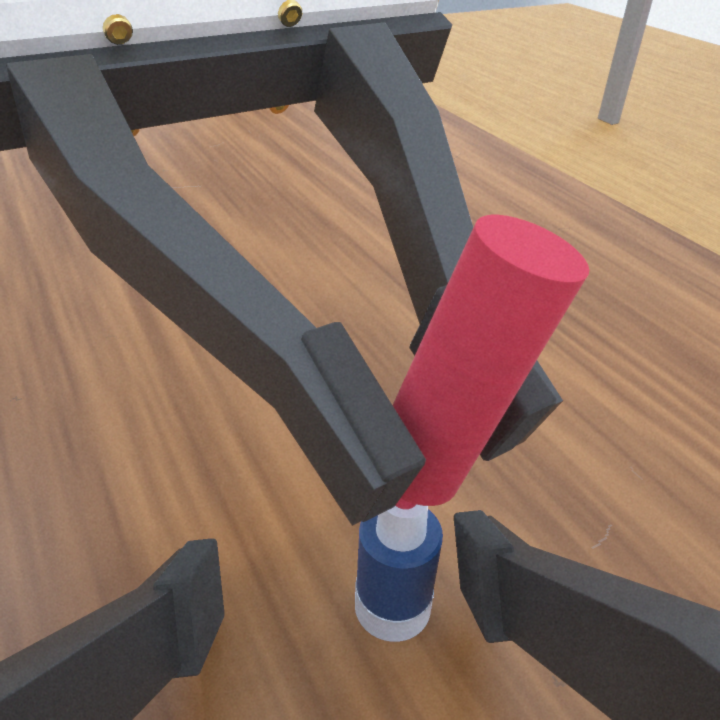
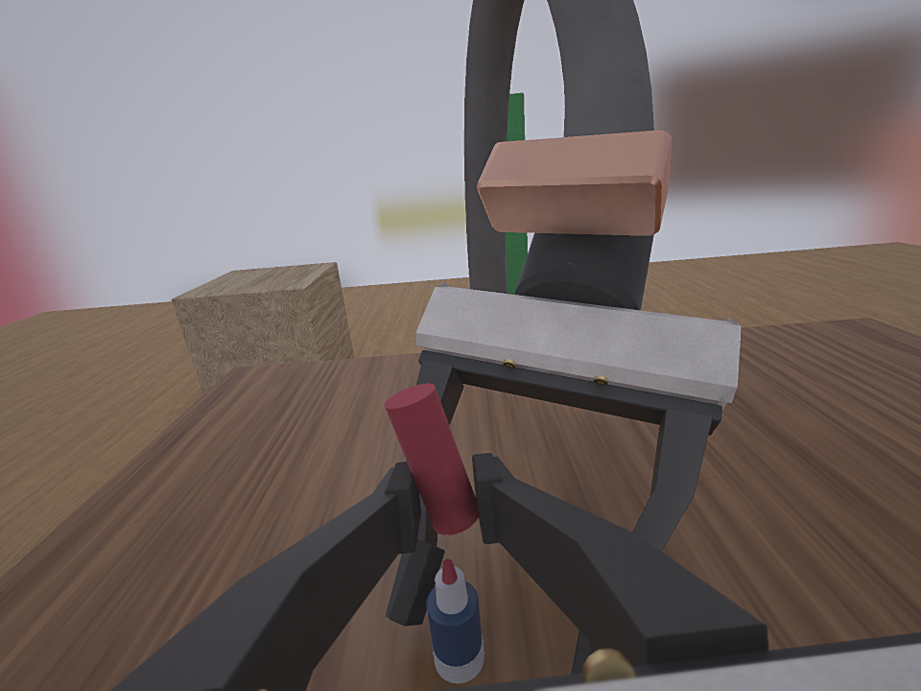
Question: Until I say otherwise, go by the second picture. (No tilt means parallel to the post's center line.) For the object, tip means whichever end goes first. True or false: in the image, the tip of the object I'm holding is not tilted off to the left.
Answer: True
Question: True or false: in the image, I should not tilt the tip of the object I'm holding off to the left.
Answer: False
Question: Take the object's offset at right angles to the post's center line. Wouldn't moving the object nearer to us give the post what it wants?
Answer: Yes
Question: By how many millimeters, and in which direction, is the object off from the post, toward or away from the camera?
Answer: 6 mm away from the camera
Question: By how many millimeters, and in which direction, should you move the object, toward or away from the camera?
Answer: 6 mm toward the camera
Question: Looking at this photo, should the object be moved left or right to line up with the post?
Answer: It should be moved left.
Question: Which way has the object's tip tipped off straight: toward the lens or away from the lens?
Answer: Toward the lens, by 8°.
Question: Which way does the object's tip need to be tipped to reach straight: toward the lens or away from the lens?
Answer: Away from the lens, by 8°.
